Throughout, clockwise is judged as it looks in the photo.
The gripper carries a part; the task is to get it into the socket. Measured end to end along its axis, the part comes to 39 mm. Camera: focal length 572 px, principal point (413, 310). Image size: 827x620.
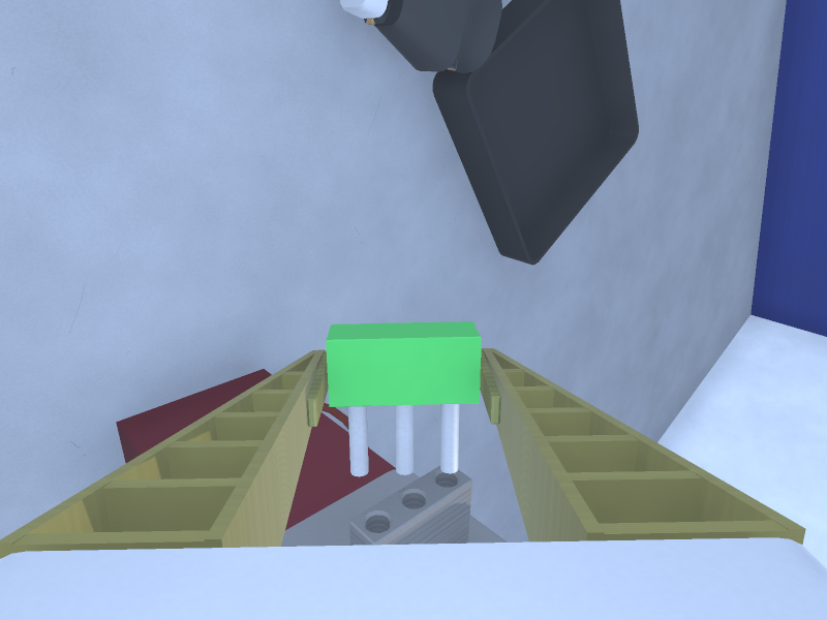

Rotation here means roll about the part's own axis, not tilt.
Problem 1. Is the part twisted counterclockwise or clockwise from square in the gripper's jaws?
counterclockwise
